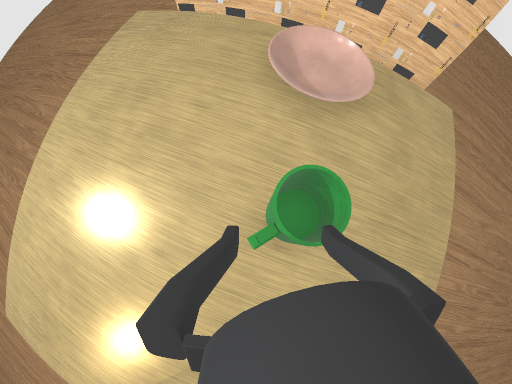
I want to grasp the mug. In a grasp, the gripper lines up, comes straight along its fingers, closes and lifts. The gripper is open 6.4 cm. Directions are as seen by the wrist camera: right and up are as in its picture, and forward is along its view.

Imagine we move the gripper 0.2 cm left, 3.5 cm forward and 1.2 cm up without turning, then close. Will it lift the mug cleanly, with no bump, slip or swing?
Yes.

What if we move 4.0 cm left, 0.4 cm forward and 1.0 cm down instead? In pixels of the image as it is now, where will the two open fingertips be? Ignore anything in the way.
[190, 244] and [270, 246]

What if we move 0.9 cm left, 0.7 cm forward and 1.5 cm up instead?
[228, 215] and [309, 215]

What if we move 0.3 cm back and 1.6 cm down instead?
[239, 256] and [321, 255]

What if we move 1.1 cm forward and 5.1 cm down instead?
[241, 290] and [314, 288]
